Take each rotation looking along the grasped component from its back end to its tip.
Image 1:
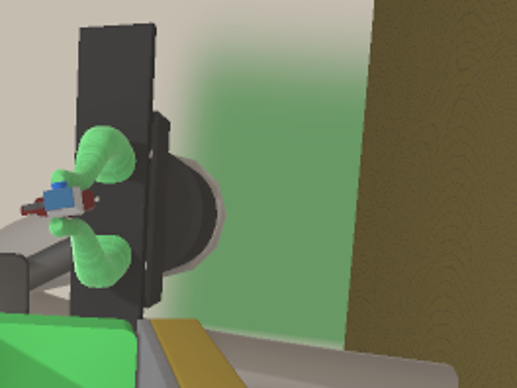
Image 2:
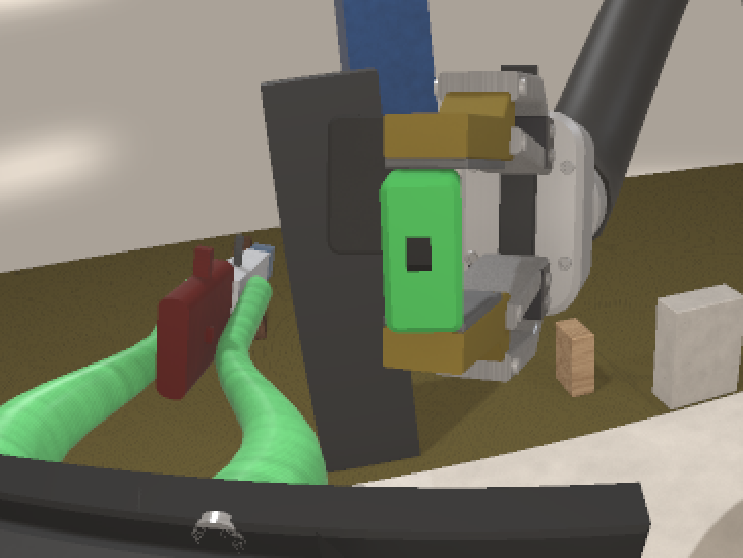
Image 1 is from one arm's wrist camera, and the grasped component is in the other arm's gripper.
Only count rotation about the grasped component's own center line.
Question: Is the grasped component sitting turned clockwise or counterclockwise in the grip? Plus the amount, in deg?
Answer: 10 deg clockwise

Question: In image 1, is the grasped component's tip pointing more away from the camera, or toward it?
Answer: toward
